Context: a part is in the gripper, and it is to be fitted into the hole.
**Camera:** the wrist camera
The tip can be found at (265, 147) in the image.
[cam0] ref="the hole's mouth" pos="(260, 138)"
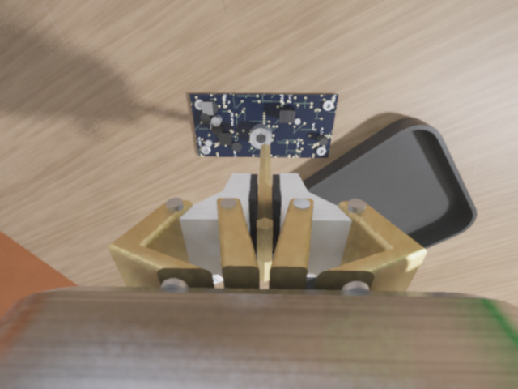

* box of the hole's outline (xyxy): [255, 133, 265, 144]
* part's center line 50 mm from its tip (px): (264, 201)
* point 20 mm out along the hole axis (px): (260, 153)
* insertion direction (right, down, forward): [0.03, -0.56, 0.83]
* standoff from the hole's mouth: 11.0 mm
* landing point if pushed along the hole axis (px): (265, 140)
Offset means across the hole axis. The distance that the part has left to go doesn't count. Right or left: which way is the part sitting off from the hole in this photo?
right
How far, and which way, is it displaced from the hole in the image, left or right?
2.8 mm right
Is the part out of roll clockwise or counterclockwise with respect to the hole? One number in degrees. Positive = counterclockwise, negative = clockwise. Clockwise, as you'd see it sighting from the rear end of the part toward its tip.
0
